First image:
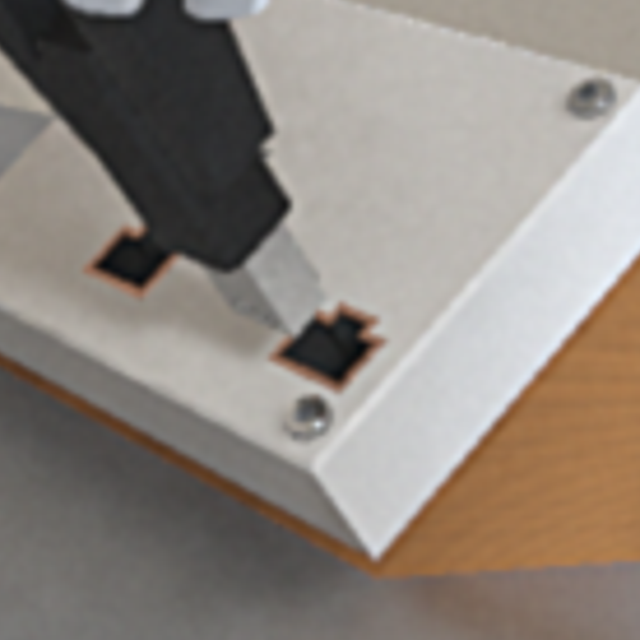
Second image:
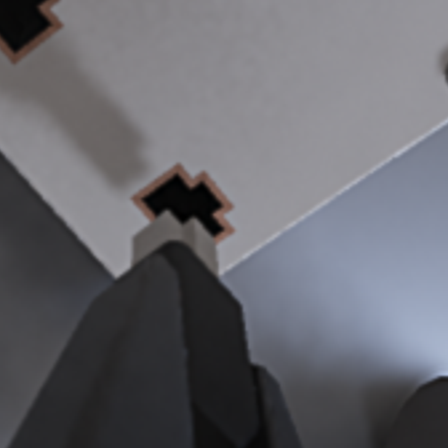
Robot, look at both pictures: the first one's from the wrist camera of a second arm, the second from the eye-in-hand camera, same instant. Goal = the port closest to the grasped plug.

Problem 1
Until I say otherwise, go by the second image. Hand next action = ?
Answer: Move the grasped plug 1.5 mm right and 1.0 mm to the near side. Then push it straight in.
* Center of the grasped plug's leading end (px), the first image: [280, 306]
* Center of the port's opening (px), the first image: [326, 349]
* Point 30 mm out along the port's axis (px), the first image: [219, 190]
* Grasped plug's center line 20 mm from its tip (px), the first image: [207, 198]
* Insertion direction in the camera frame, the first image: [0.49, 0.64, 0.59]
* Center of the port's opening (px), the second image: [183, 214]
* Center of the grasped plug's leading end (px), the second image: [175, 250]
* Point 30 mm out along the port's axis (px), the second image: [189, 307]
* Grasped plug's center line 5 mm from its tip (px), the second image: [175, 265]
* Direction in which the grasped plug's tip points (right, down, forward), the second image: [-0.09, -0.57, 0.82]
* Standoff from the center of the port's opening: 10.5 mm
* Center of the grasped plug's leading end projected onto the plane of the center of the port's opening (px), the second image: [173, 220]
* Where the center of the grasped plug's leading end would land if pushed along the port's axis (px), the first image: [316, 359]
